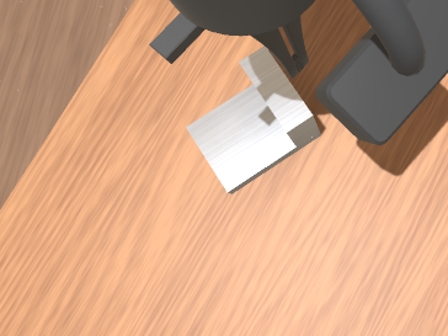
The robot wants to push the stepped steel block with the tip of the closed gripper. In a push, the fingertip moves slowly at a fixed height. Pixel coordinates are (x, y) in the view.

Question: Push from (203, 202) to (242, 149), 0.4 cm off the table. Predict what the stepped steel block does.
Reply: It slides along with almost no turn.
